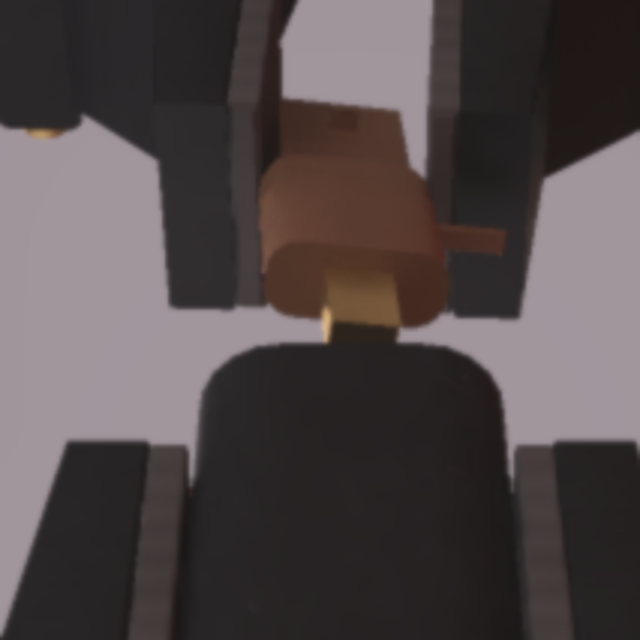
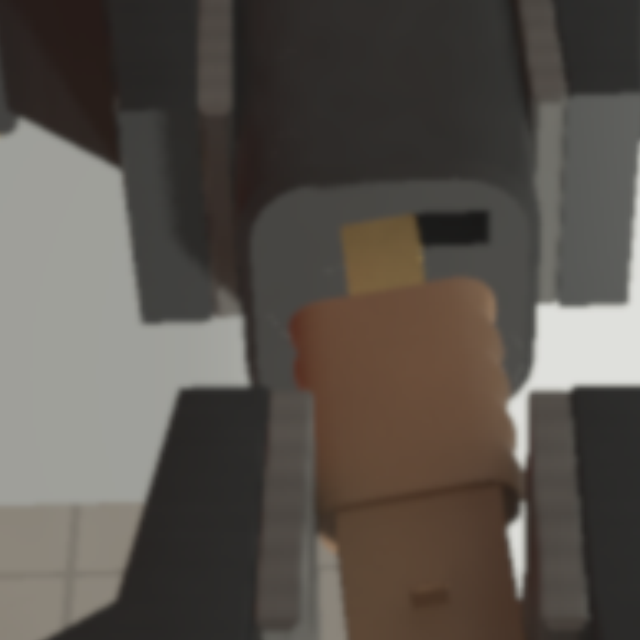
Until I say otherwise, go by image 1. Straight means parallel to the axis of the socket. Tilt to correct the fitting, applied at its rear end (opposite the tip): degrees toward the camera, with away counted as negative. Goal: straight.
7°
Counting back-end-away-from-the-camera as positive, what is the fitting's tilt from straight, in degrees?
7 degrees
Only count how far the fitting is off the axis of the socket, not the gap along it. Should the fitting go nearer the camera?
No
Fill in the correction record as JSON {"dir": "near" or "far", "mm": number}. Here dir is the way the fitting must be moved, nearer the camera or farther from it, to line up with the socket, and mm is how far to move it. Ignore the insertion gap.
{"dir": "far", "mm": 3}
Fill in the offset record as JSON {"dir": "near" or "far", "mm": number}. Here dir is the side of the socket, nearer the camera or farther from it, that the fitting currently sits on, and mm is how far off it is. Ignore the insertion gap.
{"dir": "near", "mm": 3}
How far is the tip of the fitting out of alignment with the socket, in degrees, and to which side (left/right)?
3 degrees, right
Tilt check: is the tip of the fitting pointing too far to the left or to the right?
right
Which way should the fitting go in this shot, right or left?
It should go left.
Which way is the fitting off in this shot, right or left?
It's off to the right.
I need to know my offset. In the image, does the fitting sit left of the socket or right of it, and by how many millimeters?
Right of it, 5 mm
